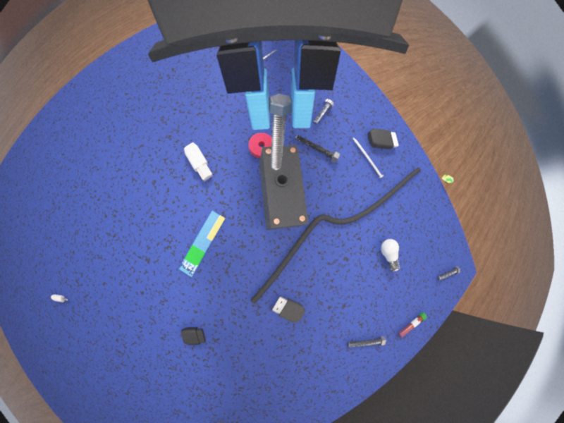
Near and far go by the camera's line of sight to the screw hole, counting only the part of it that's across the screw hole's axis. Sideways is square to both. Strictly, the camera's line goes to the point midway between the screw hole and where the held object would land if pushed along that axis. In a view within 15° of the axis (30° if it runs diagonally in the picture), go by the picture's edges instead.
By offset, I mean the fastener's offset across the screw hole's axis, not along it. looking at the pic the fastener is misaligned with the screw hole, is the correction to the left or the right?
to the right
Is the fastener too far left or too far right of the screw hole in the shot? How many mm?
Left, 10 mm
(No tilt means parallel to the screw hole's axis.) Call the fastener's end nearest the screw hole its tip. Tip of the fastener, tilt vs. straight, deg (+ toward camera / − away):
18.6°
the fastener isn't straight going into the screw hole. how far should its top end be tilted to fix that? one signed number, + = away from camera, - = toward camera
-18.6°
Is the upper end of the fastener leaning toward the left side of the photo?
Yes
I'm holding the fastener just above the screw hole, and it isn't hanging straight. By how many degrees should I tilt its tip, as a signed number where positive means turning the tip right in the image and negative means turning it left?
-13.6°
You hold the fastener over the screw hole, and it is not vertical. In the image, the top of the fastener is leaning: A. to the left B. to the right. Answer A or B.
A
